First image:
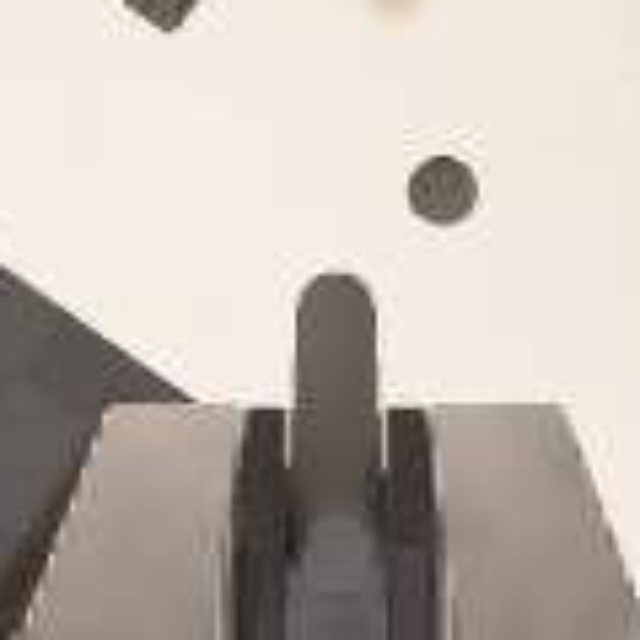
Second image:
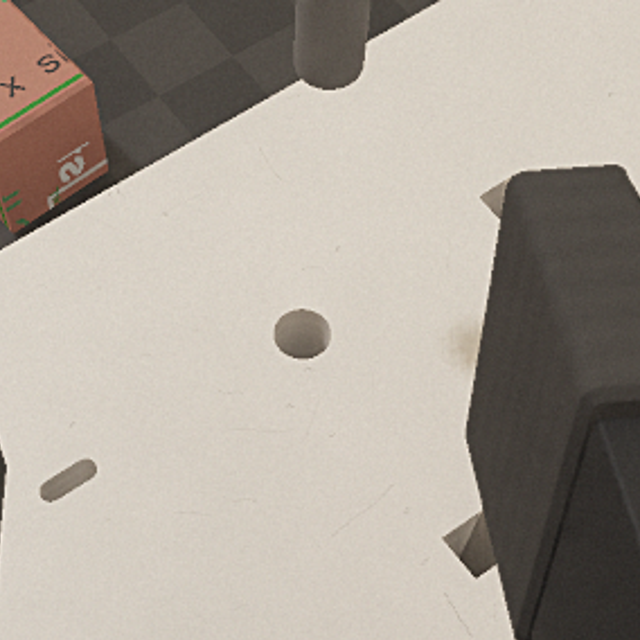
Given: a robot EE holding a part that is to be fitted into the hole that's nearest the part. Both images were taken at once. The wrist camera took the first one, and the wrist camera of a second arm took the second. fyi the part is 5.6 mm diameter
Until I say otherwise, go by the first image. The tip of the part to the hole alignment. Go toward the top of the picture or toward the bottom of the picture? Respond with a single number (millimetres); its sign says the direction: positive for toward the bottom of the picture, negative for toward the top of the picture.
-1
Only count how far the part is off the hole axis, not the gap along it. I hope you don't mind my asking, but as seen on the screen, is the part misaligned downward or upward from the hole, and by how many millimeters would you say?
Downward, 1 mm
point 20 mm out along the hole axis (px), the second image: (312, 206)
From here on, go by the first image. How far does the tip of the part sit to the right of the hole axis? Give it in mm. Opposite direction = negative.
-8
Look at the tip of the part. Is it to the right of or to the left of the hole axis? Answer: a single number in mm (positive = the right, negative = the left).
-8
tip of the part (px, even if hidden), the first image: (335, 305)
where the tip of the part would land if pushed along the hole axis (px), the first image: (346, 208)
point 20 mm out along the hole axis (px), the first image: (444, 259)
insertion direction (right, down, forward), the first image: [0.03, -0.18, 0.98]
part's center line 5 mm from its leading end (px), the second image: (332, 20)
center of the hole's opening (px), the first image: (442, 191)
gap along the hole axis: 27 mm
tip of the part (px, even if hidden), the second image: (328, 68)
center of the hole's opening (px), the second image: (302, 334)
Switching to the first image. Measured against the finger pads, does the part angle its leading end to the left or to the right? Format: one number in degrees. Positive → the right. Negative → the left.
0.0
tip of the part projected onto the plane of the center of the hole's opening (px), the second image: (311, 267)
